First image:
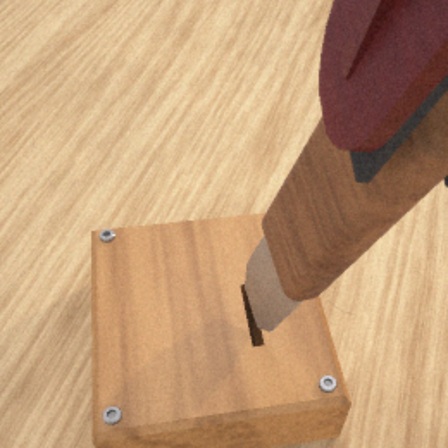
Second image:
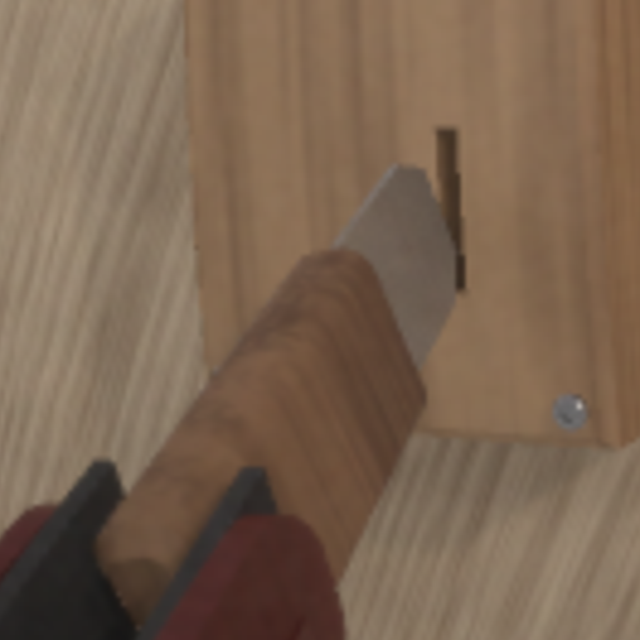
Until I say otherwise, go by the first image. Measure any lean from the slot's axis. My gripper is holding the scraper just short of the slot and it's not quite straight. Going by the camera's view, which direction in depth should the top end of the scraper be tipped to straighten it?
Away from the camera

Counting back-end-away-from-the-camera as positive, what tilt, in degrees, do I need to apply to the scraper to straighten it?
16 degrees

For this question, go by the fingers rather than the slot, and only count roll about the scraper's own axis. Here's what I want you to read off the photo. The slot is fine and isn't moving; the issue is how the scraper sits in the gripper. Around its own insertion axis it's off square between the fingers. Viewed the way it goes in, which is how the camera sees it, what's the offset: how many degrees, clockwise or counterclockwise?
10 degrees counterclockwise

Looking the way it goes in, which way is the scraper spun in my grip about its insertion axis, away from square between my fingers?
Counterclockwise

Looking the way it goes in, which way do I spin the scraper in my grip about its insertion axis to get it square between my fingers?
Clockwise

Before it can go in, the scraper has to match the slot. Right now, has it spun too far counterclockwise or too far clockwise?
counterclockwise

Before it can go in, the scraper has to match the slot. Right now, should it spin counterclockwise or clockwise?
clockwise

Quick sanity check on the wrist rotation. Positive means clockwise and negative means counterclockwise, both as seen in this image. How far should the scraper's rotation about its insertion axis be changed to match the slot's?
10°

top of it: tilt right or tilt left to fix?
left
